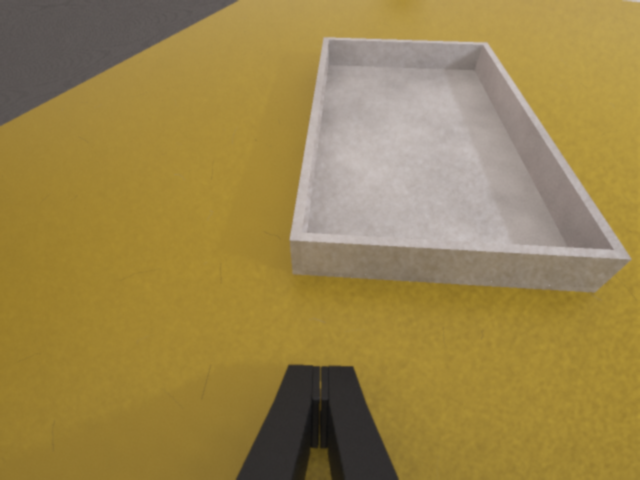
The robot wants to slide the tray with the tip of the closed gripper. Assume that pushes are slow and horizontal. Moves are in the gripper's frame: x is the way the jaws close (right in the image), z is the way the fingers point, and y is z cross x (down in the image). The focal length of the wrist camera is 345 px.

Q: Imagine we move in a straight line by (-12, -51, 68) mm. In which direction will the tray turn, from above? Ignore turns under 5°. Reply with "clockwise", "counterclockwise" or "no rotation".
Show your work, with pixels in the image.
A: The push goes from (320, 388) to (299, 198).
In the image, it goes mostly up.
The center of mass is at (415, 133).
The push's line passes left of the center of mass.
Pushing up, left of the center of mass, turns it clockwise.
Answer: clockwise
